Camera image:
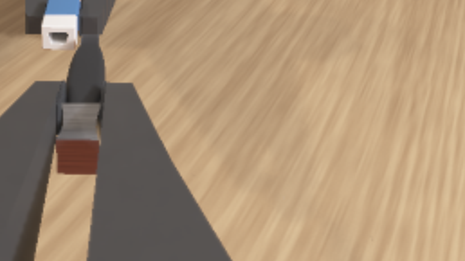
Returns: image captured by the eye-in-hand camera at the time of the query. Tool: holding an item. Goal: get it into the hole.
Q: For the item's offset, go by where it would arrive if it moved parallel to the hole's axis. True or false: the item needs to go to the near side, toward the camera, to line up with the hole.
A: False

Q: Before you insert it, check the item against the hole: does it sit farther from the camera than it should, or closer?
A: Closer

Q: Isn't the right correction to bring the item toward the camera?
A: No

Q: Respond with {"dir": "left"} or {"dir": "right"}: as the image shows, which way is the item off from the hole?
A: {"dir": "right"}

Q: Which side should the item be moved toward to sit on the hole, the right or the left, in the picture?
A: left

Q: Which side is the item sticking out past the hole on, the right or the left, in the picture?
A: right
